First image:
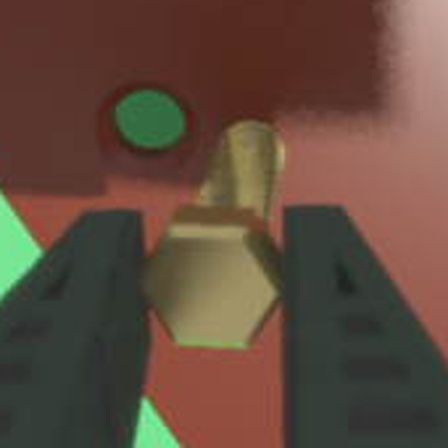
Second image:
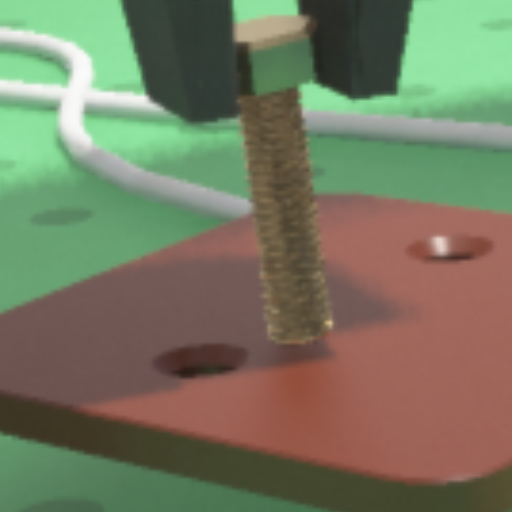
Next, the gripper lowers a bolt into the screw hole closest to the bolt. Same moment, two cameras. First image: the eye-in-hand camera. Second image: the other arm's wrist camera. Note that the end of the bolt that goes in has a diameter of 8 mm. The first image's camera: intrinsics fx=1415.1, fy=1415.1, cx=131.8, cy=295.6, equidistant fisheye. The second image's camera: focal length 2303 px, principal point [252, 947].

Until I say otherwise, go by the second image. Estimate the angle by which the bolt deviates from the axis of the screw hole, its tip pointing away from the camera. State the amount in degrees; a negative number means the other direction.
1
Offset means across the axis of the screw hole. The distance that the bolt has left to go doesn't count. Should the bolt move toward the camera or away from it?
toward
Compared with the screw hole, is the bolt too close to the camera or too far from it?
Too far
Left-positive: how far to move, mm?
12.3 mm
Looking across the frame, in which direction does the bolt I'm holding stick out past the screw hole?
To the right.
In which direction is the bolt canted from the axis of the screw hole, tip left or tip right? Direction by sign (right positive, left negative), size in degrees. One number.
4
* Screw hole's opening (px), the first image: [146, 131]
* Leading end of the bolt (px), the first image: [251, 152]
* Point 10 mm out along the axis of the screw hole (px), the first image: [136, 163]
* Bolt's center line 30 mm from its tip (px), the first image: [217, 265]
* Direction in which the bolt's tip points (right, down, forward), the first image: [0.19, -0.45, 0.87]
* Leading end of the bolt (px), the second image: [301, 334]
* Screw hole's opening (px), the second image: [201, 360]
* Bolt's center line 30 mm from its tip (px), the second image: [266, 79]
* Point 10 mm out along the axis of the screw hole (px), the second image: [193, 278]
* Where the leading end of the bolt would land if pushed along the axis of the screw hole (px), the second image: [301, 346]
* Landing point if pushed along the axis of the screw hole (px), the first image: [252, 147]
